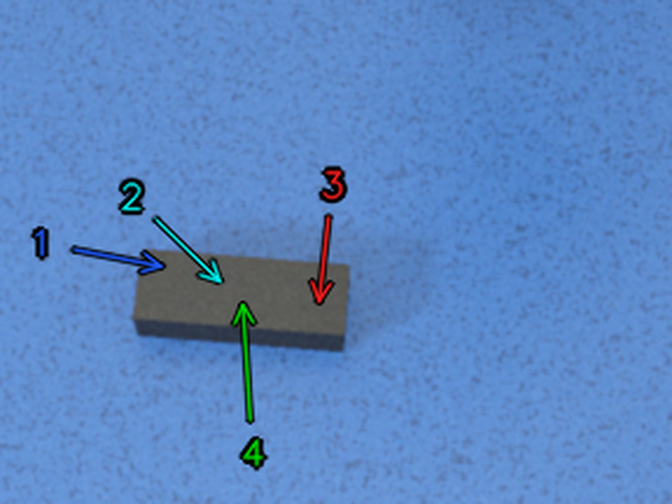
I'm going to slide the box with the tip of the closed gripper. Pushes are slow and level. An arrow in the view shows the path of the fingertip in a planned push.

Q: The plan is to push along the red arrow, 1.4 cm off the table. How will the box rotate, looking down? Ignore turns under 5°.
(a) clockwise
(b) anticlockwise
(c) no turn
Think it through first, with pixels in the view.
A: The push goes from [328, 217] to [319, 301].
In the view, it goes mostly down.
The center of mass is at [243, 300].
The push's line passes right of the center of mass.
Pushing down, right of the center of mass, turns it clockwise.
Answer: a
